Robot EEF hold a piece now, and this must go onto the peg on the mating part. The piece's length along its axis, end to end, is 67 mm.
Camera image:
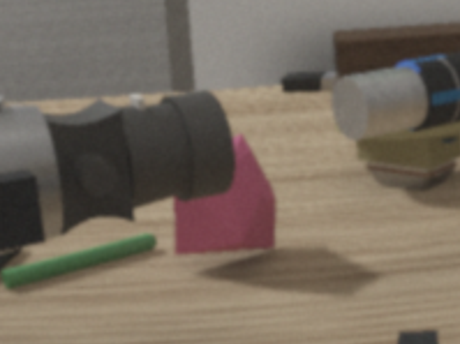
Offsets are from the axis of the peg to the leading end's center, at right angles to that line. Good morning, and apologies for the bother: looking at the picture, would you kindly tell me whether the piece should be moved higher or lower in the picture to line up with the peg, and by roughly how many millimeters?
Higher, by 1.8 mm
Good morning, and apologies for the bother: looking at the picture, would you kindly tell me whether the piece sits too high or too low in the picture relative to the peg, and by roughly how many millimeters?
Too low, by 1.8 mm
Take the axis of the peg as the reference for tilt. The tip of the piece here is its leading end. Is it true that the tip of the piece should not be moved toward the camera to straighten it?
Yes
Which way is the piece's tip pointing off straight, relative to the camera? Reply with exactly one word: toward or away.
toward
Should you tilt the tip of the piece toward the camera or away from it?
away
